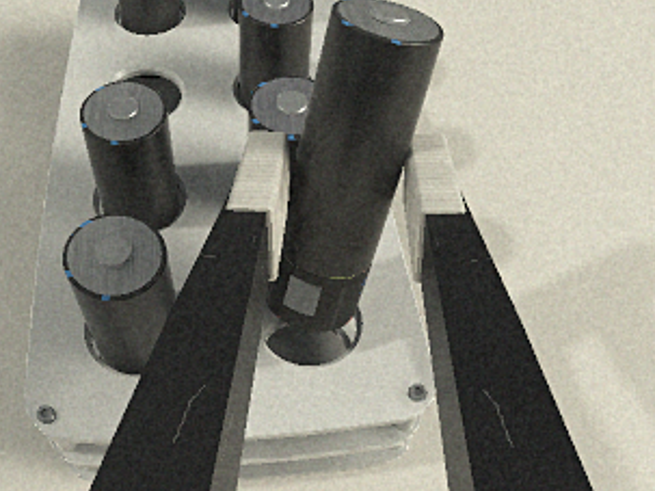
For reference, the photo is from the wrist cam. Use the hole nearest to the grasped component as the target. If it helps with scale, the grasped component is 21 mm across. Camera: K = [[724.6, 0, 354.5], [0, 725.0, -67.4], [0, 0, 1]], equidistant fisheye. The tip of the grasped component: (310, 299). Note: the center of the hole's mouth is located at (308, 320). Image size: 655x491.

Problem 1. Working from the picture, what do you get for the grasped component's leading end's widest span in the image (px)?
94 px
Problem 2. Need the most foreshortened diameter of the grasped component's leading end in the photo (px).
61 px
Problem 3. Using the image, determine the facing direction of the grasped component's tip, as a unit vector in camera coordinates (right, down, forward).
[-0.23, 0.94, 0.24]
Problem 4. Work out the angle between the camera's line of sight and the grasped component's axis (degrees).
47°
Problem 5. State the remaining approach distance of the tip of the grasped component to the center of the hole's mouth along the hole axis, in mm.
9.3 mm
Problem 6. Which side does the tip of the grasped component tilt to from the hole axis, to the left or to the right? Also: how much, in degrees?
Left, 8°
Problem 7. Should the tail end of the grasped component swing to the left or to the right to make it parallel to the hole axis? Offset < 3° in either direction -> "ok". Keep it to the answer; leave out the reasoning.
Left
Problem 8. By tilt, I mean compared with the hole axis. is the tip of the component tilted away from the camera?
no
